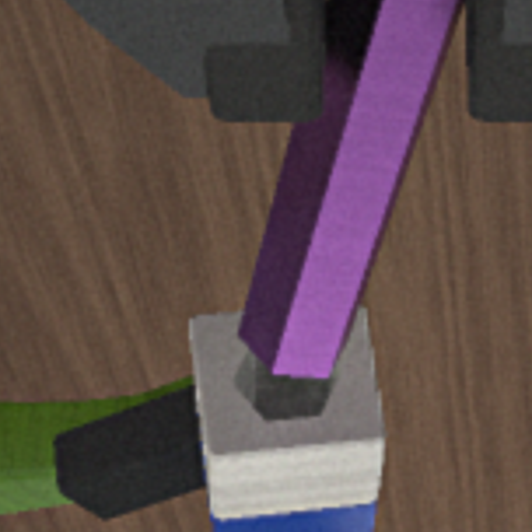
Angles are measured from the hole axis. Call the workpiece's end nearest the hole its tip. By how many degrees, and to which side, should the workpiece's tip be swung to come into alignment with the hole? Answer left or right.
13 degrees, right

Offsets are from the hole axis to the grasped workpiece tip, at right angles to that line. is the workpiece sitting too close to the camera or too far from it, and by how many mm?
too close to the camera, 2.7 mm

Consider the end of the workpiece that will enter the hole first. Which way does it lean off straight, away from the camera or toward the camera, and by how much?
Toward the camera, 16°
